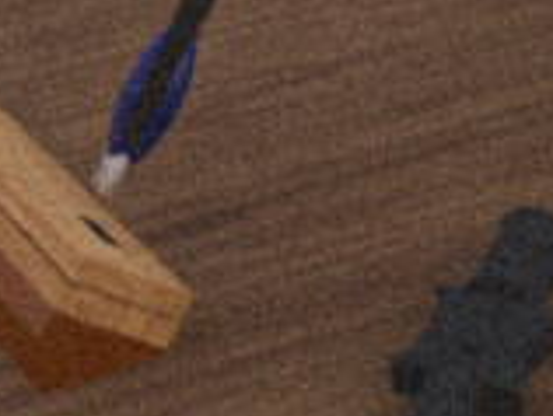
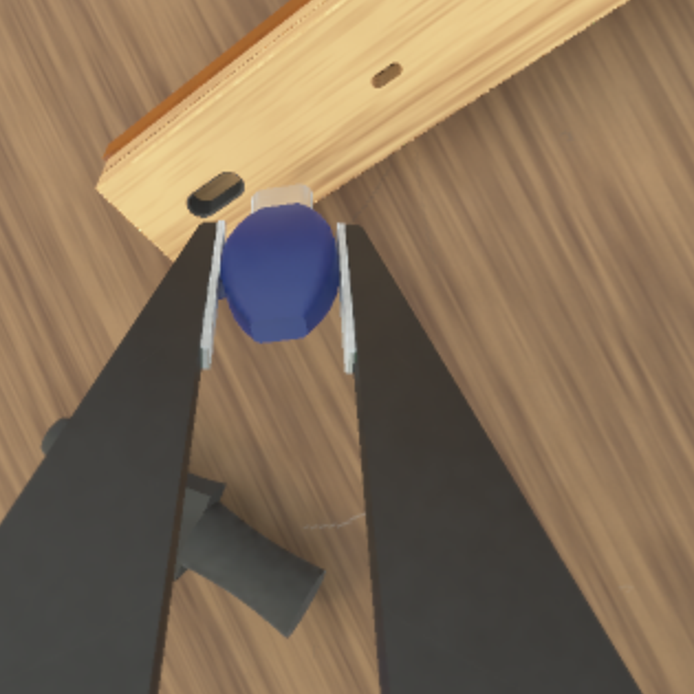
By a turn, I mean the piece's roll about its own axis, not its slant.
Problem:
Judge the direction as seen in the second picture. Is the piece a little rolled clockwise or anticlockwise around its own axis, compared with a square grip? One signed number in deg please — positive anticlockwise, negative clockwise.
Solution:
11
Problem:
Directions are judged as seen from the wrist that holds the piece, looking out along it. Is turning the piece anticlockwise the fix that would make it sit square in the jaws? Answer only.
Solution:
No
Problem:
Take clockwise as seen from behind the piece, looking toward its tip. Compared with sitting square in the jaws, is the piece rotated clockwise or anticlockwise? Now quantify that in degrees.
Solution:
Anticlockwise, 11°
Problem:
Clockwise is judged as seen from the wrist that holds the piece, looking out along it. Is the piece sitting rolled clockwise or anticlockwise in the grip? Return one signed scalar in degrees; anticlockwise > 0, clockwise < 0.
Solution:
11
